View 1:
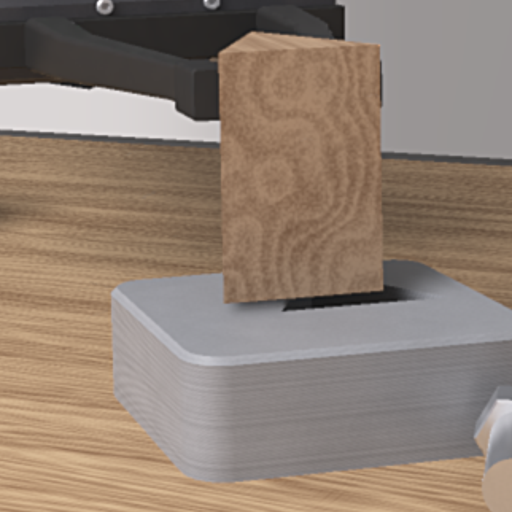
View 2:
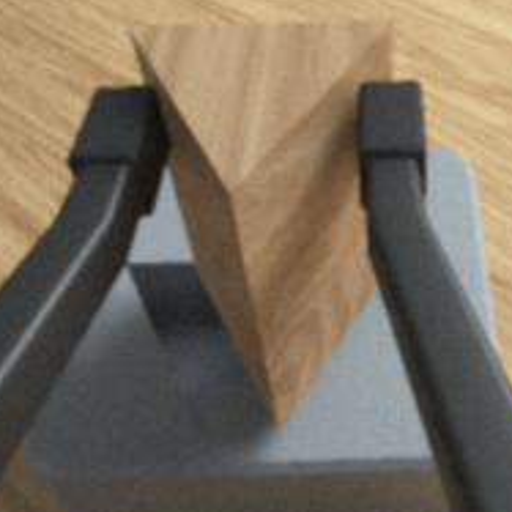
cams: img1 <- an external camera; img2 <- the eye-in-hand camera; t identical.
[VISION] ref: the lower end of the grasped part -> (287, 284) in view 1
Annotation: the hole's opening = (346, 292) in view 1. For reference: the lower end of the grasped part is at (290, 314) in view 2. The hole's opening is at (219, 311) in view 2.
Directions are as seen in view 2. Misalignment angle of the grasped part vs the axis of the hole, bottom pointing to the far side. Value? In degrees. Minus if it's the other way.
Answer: -1
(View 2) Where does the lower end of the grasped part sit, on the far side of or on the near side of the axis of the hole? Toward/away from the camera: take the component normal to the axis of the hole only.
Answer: near side
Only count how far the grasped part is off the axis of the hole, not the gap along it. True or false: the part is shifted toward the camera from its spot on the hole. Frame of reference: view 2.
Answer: True
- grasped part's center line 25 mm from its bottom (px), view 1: (285, 185)
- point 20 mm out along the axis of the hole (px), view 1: (344, 213)
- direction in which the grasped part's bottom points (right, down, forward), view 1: [0.03, 1.00, 0.06]
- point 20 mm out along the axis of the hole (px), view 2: (202, 250)
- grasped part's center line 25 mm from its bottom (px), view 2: (277, 231)
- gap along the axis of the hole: 2.5 mm
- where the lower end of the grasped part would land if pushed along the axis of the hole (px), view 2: (291, 321)
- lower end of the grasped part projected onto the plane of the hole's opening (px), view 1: (287, 294)
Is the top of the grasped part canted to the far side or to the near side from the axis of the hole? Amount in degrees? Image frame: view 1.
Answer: 1 degree to the near side
